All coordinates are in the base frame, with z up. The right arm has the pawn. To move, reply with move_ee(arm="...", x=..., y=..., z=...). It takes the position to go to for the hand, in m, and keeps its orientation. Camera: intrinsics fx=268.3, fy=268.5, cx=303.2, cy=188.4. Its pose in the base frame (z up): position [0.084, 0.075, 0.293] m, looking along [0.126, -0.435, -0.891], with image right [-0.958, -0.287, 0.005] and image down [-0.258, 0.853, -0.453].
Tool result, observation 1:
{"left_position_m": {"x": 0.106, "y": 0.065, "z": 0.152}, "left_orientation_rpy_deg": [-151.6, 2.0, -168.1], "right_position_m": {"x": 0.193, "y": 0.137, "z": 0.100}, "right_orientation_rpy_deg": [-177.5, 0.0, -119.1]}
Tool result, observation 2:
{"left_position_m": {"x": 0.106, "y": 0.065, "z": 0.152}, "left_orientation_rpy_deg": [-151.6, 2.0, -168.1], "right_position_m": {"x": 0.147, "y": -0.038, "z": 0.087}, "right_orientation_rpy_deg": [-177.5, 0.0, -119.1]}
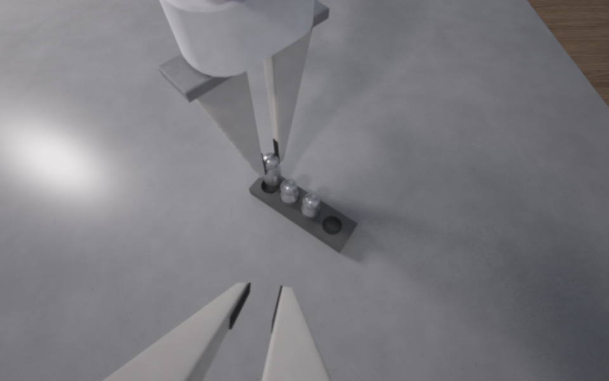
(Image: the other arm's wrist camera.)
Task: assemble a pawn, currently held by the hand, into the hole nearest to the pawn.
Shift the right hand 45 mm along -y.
move_ee(arm="right", x=0.147, y=-0.083, z=0.087)
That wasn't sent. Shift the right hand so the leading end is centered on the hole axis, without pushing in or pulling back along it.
move_ee(arm="right", x=0.148, y=-0.033, z=0.087)
